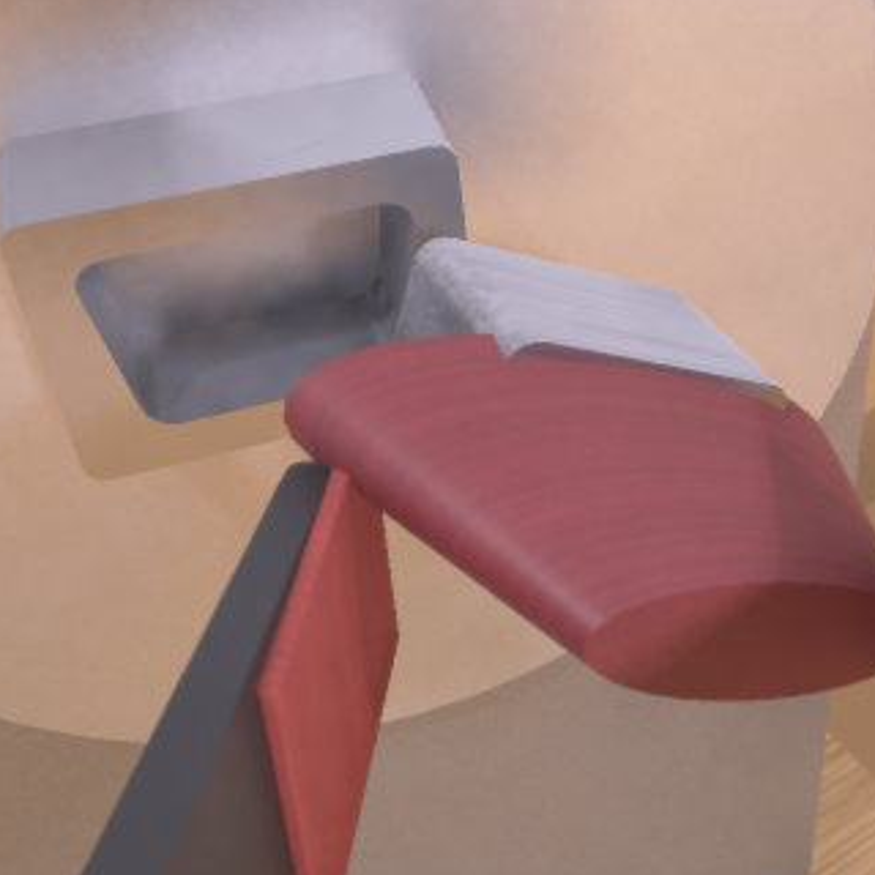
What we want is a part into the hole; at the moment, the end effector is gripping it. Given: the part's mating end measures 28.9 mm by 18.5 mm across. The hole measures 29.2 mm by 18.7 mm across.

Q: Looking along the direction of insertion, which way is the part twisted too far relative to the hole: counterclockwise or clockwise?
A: clockwise

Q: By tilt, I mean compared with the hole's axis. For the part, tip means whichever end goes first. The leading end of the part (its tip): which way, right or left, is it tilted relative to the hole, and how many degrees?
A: Left, 10°

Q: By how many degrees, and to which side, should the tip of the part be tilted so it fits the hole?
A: 10° to the right

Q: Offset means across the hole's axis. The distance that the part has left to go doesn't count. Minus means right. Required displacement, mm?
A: 20.0 mm

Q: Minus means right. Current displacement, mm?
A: -20.0 mm
